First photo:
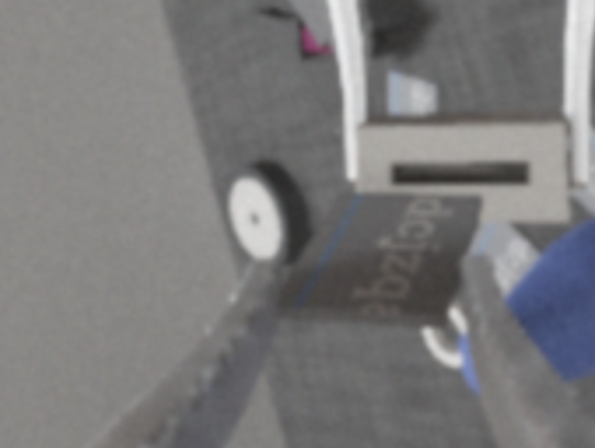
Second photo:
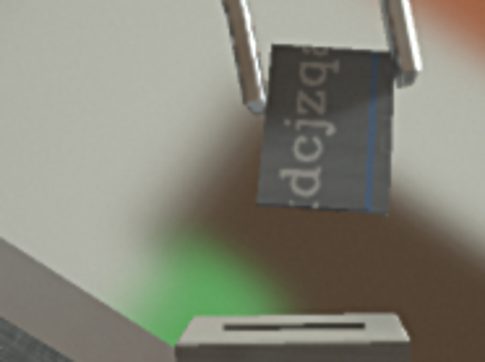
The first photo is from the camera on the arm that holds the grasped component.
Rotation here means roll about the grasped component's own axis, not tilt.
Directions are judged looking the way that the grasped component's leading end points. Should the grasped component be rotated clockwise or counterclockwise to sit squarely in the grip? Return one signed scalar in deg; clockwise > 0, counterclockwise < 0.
5

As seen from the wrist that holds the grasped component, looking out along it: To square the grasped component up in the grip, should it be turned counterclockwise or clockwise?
Clockwise

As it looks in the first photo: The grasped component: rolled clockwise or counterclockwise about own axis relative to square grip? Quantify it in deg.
Counterclockwise, 5°

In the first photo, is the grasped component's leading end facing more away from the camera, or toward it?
Away

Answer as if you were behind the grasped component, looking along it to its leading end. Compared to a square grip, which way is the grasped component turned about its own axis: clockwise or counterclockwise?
Counterclockwise
